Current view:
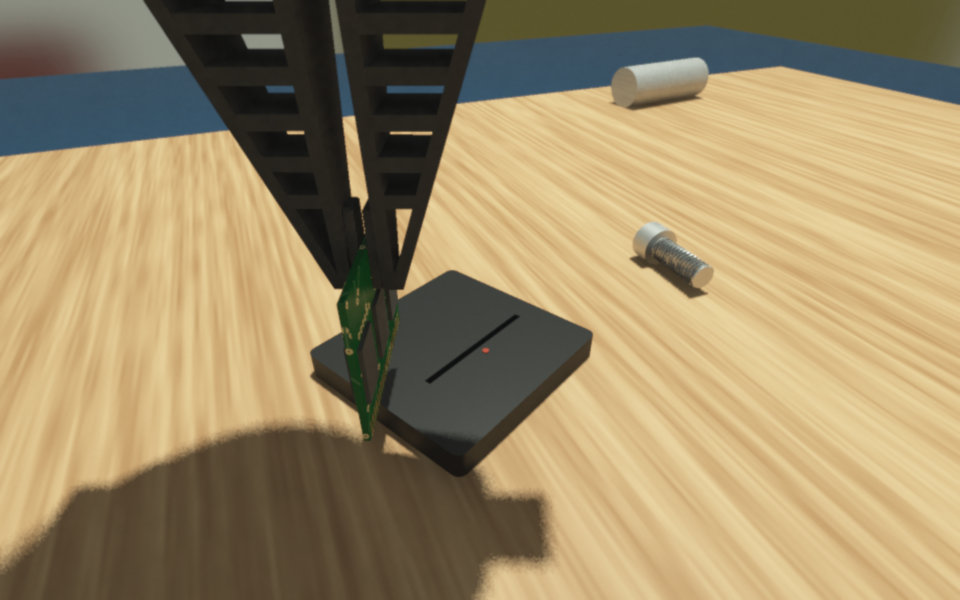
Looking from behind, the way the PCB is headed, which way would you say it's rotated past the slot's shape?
Counterclockwise.
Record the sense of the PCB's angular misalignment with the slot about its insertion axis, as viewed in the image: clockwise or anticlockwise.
anticlockwise
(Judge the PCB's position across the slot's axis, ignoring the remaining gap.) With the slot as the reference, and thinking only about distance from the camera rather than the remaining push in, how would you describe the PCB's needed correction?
Further from the camera
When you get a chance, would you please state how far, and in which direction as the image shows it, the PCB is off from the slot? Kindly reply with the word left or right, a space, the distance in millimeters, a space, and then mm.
left 25.7 mm
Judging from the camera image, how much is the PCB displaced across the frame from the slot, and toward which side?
25.7 mm toward the left
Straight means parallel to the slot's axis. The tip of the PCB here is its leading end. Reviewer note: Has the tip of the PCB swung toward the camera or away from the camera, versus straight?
The tip has swung 2° away from the camera.
